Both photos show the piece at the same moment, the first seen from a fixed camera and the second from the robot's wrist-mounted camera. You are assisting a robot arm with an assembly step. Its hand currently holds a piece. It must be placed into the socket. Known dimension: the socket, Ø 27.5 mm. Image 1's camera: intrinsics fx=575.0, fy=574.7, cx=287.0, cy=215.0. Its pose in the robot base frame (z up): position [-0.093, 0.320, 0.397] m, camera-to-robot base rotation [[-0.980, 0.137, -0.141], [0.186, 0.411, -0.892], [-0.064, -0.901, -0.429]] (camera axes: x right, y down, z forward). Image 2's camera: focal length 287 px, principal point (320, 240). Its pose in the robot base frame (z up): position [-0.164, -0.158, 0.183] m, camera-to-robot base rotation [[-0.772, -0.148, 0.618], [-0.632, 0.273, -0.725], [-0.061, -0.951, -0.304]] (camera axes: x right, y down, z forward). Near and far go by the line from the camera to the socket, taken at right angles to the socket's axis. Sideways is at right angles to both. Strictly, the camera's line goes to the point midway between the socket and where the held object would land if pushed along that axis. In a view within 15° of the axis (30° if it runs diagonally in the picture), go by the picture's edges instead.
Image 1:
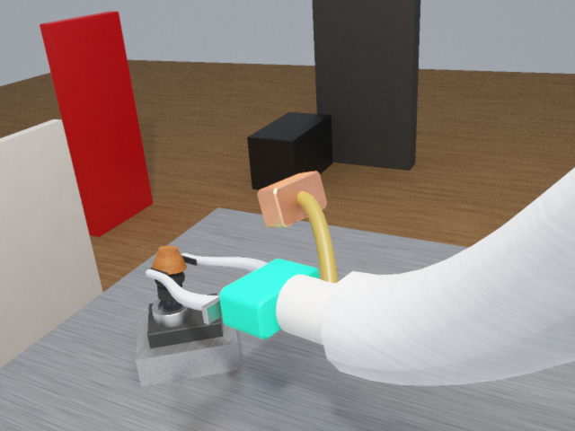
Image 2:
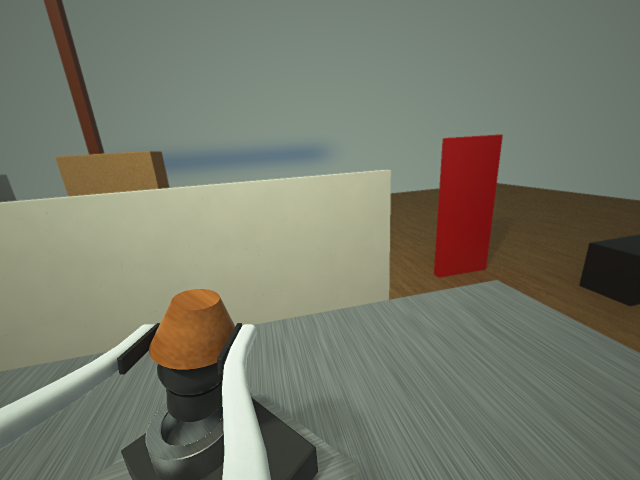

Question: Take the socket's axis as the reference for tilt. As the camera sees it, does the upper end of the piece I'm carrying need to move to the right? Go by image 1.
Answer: No
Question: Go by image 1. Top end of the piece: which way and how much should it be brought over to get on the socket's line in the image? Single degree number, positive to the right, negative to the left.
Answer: -7°
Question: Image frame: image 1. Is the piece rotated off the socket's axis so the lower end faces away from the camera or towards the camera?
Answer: towards
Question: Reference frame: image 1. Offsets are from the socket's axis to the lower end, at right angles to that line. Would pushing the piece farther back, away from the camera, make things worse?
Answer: Yes
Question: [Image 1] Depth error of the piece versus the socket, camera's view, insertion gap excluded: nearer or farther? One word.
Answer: farther
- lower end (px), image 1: (170, 296)
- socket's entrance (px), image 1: (171, 304)
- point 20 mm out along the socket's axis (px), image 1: (168, 287)
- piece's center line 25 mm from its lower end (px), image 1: (169, 274)
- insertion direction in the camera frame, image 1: [0.06, 0.90, 0.43]
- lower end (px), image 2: (197, 399)
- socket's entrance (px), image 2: (193, 416)
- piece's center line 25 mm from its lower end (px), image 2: (196, 354)
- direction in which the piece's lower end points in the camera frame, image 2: [-0.11, 0.96, 0.27]
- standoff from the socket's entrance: 7.1 mm
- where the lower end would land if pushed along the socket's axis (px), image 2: (200, 411)
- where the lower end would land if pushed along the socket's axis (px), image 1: (171, 302)
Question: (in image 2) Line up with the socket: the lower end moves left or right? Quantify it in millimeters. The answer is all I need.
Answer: 3.3 mm left
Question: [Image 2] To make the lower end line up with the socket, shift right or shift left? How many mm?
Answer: 3.3 mm left
